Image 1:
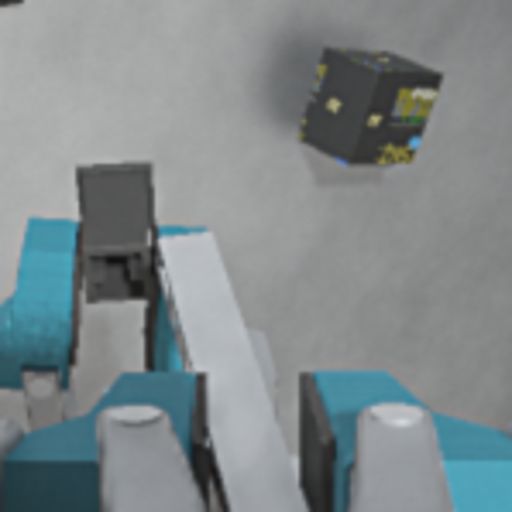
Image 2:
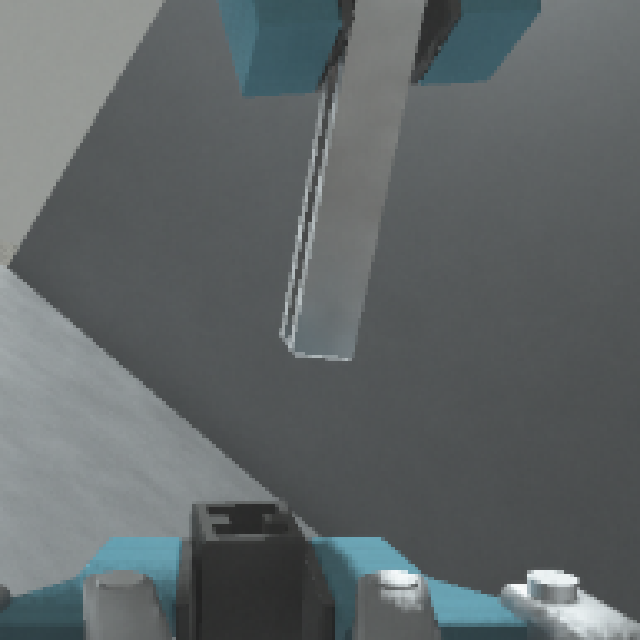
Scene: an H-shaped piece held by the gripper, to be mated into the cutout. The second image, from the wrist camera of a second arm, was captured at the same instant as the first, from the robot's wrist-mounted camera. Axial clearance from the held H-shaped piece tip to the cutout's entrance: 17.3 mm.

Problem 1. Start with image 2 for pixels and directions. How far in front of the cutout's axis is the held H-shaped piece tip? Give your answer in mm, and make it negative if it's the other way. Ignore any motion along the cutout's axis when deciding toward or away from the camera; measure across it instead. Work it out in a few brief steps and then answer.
Image 2: tip at x=314, y=350, cutout at x=246, y=518
Image 1: tip at x=184, y=254, cutout at x=117, y=275
Let g be the gap along the axis, d the offset away from image 2's camera, and s the offset to the right in image 2
s ≈ 7.6 mm
In image 2 it looks 22.7 mm out along the axis: 0.92 g + 0.39 d - 0.02 s = 22.7
In image 1 it looks -3.1 mm out along the axis: 0.57 g - 0.81 d + 0.13 s = -3.1
Solving: g = 17.5 mm, d = 17.4 mm
Answer: -17.4
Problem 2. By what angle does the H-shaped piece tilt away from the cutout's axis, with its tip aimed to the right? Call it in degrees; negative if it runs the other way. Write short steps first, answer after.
Tip at x=314, y=350
30 mm back along its center line: x=359, y=114
If it were straight, that would be at x=327, y=112
The difference has a component of 31.0 px to the right
At about 8.24 px/mm, that's 31.0 / 8.24 = 3.8 mm
Its rear end leans asin(3.8 / 30) = 7° that way, so its tip points to the left
Answer: -7
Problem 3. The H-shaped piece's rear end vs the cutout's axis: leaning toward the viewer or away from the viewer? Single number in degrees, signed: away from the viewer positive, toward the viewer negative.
-3
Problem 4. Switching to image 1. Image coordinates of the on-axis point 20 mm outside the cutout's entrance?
x=118, y=347
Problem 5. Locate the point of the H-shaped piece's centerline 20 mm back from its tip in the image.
x=211, y=343
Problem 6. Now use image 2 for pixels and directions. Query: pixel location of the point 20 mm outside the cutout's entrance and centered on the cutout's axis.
x=252, y=357
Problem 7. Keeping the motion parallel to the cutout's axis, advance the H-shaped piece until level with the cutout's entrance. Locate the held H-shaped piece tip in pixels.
x=307, y=472
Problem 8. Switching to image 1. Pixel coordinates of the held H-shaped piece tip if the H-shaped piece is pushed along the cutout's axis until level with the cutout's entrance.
x=177, y=196
